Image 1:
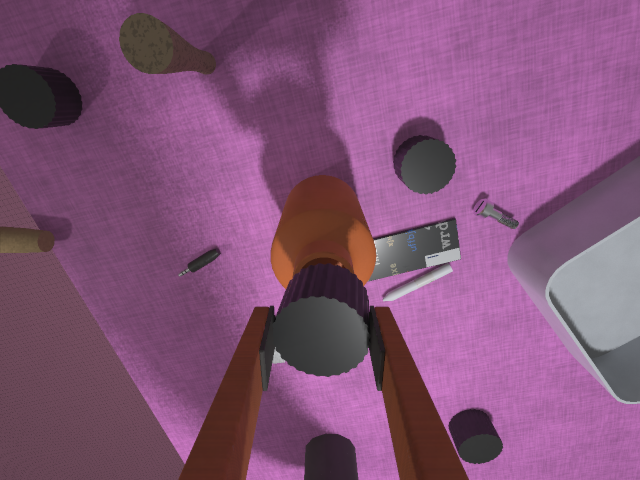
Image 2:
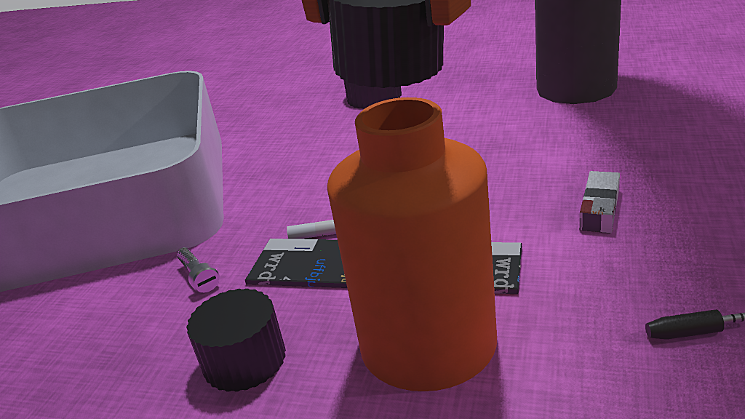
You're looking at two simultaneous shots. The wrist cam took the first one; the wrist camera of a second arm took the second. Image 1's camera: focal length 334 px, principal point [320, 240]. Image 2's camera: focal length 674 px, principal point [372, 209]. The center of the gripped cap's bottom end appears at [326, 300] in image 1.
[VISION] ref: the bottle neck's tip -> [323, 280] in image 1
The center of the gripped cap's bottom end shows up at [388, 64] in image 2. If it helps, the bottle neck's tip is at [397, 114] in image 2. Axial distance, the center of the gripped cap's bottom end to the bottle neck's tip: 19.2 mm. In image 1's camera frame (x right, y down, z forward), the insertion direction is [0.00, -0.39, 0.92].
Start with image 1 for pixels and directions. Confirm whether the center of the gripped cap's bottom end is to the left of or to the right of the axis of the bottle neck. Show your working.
Leading end at [326, 300], bottle neck at [323, 280]
Gap along the axis ≈ 19.2 mm
Pushed straight on, it lands at [325, 280]
Its miss has a component of 2.0 px right
Scale that way ≈ 1.94 px/mm
Offset = 2.0 / 1.94 = 1.0 mm
Answer: Right

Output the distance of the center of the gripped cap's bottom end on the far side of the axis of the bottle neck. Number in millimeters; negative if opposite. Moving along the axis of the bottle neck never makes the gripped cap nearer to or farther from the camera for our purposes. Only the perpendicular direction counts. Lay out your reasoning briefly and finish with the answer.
Image 1: leading end at [326, 300], bottle neck at [323, 280]
Image 2: leading end at [388, 64], bottle neck at [397, 114]
Let g be the gap along the axis, d the offset away from image 1's camera, and s the offset to the right in image 1
s ≈ 1.0 mm
In image 1 it looks 9.3 mm out along the axis: 0.5 g + 0.87 d - 0.01 s = 9.3
In image 2 it looks 17.7 mm out along the axis: 0.92 g + 0.35 d + 0.19 s = 17.7
Solving: g = 19.1 mm, d = -0.3 mm
Answer: -0.3

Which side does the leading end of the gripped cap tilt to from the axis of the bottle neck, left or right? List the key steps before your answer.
Leading end at [326, 300]
20 mm back along its center line: [322, 327]
If it were straight, that would be at [327, 327]
The difference has a component of 5.2 px left
At about 2.45 px/mm, that's 5.2 / 2.45 = 2.1 mm
Its rear end leans asin(2.1 / 20) = 6° that way, so its leading end points right
Answer: Right
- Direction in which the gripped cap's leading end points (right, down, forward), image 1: [0.11, -0.39, 0.91]
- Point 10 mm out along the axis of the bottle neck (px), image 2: [394, 89]
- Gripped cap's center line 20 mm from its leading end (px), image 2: [386, 8]
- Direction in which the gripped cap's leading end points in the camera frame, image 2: [0.05, 0.82, 0.57]
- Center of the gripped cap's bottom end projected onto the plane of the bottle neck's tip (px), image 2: [394, 114]

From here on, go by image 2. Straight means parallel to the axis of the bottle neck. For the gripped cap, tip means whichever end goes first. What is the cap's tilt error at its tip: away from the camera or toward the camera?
The tip is off by 3° away from the camera.
